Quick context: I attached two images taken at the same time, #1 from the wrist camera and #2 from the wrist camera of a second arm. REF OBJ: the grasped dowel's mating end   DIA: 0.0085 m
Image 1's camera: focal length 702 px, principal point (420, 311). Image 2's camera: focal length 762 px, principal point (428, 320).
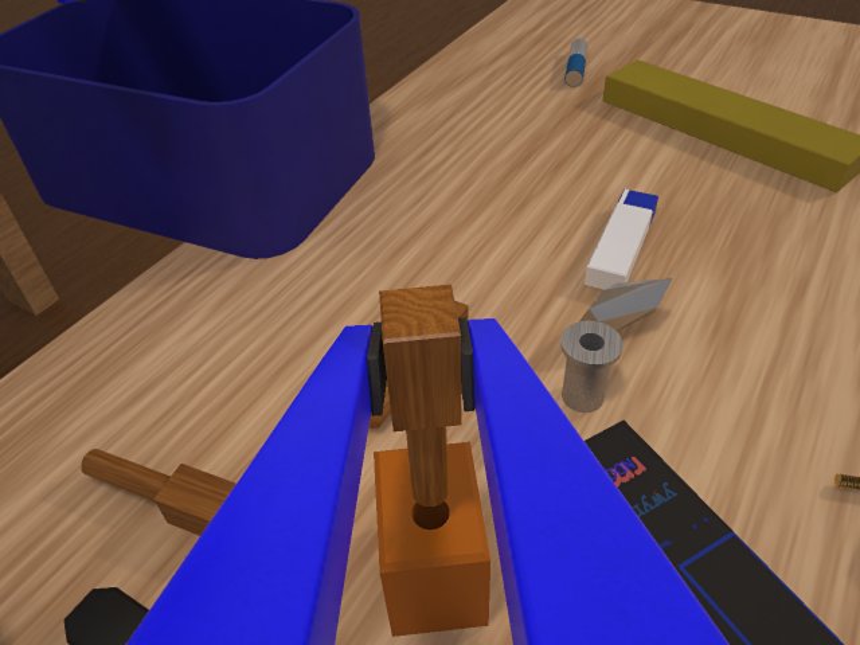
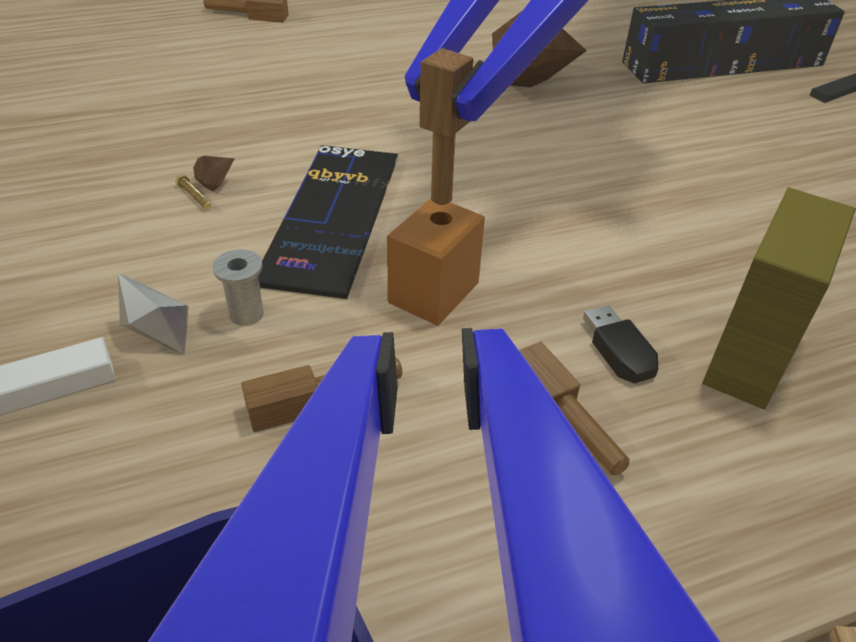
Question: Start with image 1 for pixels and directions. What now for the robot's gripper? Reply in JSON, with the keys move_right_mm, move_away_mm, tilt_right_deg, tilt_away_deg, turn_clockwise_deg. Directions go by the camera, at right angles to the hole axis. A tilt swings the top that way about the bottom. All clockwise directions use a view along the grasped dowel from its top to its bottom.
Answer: {"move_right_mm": -0.3, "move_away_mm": 0.0, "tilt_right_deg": 0, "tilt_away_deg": 0, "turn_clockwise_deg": 0}
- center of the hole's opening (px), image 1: (430, 512)
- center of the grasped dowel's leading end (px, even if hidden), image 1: (430, 492)
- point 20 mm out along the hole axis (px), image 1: (426, 464)
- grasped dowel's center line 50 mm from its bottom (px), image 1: (420, 343)
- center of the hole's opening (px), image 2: (441, 218)
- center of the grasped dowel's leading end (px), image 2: (441, 200)
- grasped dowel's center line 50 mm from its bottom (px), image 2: (446, 81)
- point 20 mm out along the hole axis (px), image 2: (443, 176)
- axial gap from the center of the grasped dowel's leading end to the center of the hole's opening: 8.7 mm
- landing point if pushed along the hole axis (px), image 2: (440, 218)
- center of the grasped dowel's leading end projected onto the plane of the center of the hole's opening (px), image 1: (431, 512)

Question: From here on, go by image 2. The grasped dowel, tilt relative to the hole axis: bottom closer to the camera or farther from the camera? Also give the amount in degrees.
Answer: 0°
